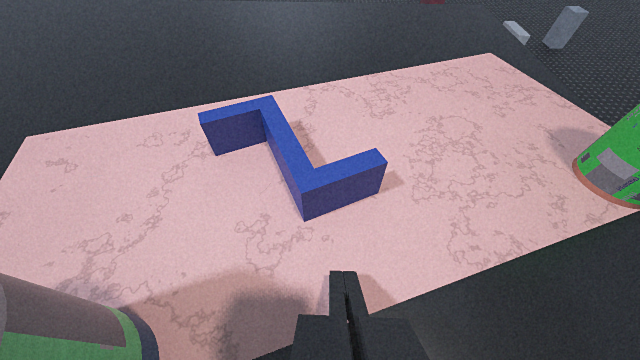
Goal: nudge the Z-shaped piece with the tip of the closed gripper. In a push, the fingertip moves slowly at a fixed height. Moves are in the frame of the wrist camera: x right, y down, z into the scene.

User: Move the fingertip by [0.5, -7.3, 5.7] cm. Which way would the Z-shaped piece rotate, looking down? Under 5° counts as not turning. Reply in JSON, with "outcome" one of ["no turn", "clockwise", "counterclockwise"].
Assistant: {"outcome": "counterclockwise"}

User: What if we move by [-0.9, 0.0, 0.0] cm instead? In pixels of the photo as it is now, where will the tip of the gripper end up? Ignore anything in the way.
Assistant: [325, 282]

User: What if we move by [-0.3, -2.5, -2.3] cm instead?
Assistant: [340, 247]

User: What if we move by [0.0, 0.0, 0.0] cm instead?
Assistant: [342, 282]
